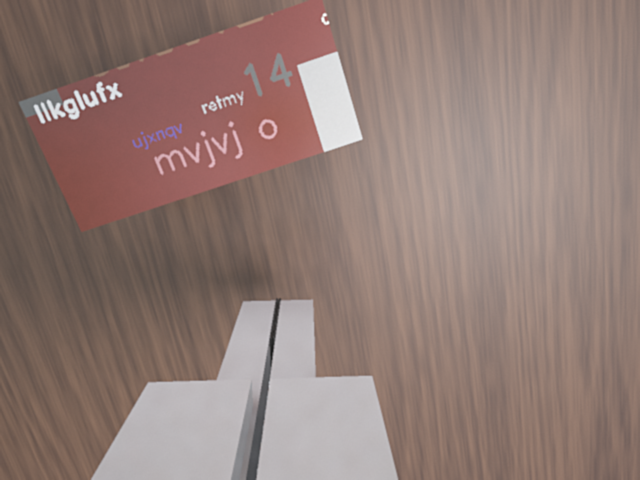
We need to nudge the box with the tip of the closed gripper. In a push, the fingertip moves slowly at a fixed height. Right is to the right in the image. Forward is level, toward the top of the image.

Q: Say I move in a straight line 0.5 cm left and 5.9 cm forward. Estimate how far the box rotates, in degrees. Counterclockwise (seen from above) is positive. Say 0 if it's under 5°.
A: 17

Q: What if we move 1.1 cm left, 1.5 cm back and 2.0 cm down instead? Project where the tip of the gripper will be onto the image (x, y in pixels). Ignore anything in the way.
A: [254, 333]

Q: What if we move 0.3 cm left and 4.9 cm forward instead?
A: [264, 162]

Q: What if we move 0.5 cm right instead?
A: [294, 316]
